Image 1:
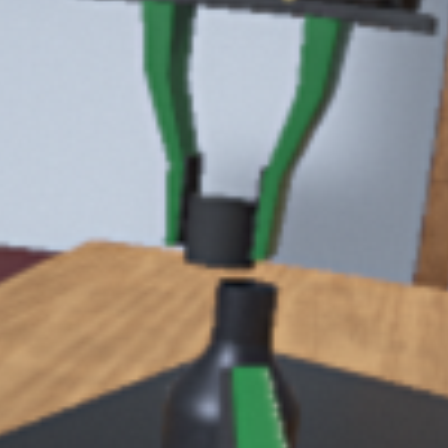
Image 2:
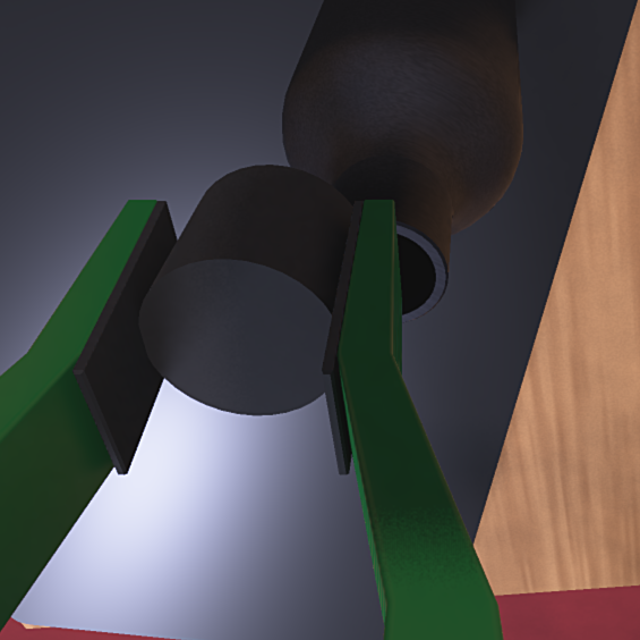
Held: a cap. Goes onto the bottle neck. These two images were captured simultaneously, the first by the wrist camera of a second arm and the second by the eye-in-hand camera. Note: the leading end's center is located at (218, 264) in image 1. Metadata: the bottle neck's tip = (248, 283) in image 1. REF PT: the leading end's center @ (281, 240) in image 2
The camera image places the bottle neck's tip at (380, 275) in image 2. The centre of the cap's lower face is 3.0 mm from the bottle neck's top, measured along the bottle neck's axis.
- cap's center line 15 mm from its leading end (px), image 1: (223, 221)
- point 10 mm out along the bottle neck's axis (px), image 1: (251, 254)
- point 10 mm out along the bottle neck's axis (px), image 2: (373, 318)
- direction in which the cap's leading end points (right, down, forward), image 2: [0.02, -0.57, 0.82]
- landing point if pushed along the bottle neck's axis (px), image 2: (285, 228)
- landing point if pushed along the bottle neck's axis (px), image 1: (218, 273)
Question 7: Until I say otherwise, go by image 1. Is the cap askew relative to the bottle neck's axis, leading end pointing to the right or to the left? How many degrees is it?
0°
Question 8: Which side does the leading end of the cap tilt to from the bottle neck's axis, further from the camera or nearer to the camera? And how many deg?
3° nearer
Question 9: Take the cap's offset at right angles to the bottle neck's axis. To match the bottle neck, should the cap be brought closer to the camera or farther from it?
Closer
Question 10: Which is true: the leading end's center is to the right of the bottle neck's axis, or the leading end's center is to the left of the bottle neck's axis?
left
